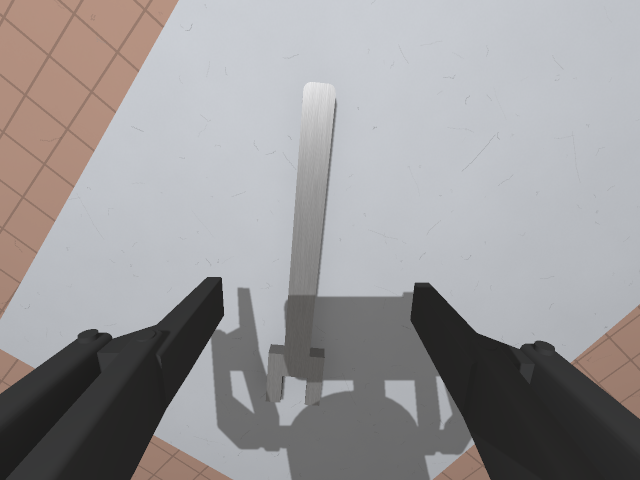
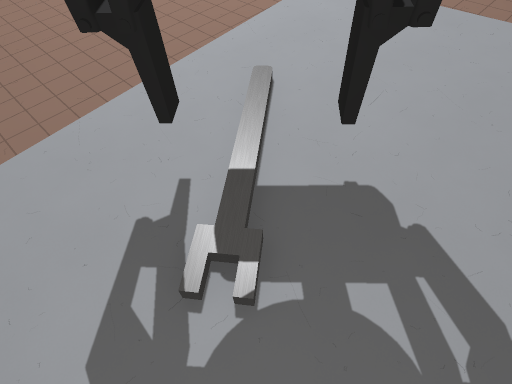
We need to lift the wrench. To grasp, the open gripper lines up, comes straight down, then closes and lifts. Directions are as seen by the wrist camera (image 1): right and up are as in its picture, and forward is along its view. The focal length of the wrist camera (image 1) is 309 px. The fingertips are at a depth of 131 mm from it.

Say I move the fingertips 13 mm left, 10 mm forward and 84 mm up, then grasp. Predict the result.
It's held firmly, and lifts cleanly.
